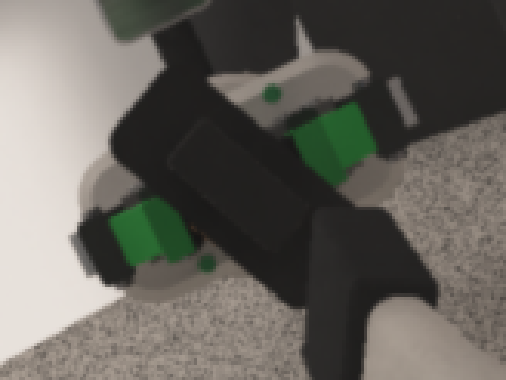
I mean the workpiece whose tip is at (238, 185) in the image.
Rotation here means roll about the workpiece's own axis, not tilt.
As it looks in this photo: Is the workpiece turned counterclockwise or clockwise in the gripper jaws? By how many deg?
counterclockwise, 24.1 degrees

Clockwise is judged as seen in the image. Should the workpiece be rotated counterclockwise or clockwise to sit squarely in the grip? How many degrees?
clockwise, 24.1 degrees

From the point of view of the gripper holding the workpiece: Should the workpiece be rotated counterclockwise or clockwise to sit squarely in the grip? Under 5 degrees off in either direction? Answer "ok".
counterclockwise
